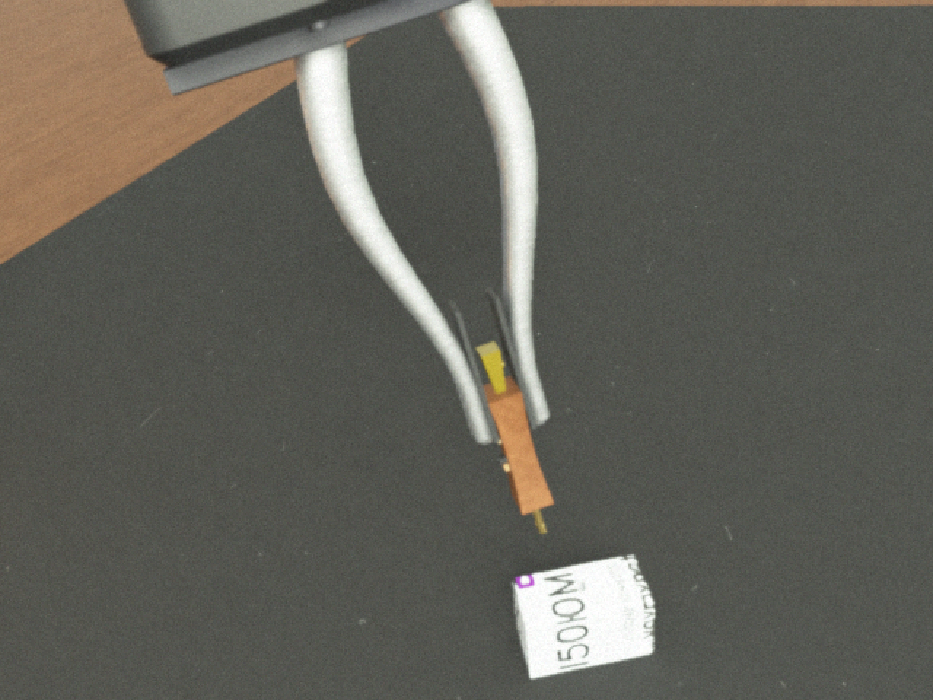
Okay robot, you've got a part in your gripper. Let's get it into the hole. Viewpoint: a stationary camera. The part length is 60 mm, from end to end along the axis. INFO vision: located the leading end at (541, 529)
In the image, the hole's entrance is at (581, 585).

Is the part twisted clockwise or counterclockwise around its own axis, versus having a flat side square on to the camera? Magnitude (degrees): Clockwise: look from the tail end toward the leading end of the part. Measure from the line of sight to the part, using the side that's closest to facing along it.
Unclear from this view: somewhere between 0 degrees and 29 degrees counterclockwise. I'd look again from closer, or from another side.
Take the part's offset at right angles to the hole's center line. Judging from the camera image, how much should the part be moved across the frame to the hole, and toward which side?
10.8 mm toward the right
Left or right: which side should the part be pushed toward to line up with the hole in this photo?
right
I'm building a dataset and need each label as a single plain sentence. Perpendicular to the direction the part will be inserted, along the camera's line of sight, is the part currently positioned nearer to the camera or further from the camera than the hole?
It is positioned nearer to the camera.
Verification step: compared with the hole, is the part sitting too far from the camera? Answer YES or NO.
NO
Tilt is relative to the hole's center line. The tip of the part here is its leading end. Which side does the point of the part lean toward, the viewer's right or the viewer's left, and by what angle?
The viewer's right, 10°
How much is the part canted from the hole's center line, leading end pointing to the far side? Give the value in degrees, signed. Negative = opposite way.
-8
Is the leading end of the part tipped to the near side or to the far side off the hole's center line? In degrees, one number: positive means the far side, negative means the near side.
-8
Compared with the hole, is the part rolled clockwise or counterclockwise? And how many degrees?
Hard to tell from this view: somewhere between 1 degree counterclockwise and 30 degrees counterclockwise. I'd look again from closer, or from another side.
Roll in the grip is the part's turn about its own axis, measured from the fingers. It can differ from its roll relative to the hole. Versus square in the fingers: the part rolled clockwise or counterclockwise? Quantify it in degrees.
Hard to tell from this view: probably between 22 degrees clockwise and 7 degrees counterclockwise. I'd look again from closer, or from another side.
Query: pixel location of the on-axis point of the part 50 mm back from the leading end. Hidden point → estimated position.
(497, 382)
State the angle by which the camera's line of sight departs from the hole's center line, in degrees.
43 degrees
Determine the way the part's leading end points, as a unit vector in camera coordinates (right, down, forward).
[0.27, 0.88, 0.40]
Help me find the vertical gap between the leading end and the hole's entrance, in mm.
25.4 mm
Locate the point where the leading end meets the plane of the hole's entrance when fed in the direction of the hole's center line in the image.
(546, 589)
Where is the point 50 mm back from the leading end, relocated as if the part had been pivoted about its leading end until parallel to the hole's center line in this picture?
(531, 391)
